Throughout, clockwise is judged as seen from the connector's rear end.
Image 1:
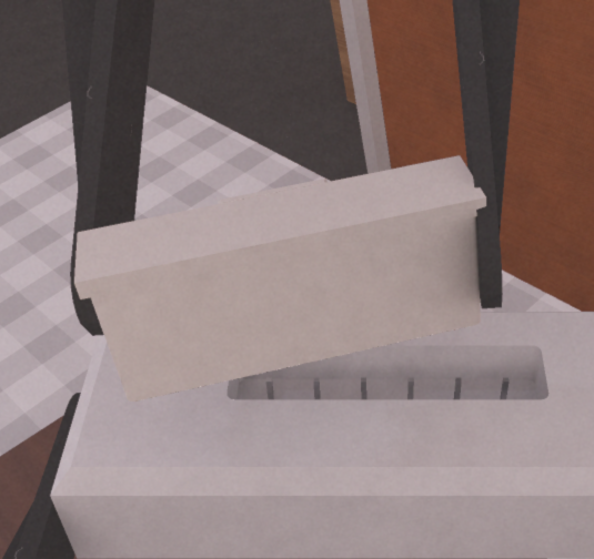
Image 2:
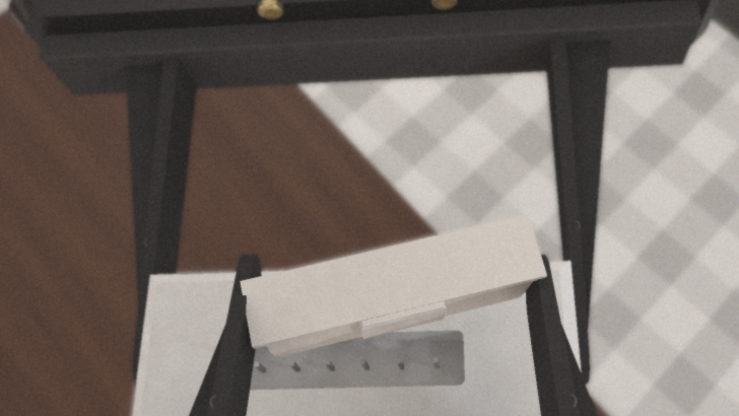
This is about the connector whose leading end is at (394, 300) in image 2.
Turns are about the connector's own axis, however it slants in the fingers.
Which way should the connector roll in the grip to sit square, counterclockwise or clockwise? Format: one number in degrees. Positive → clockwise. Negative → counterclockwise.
+14

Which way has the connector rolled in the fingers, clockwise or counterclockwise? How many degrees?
14 degrees counterclockwise

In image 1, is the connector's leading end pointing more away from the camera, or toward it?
Away
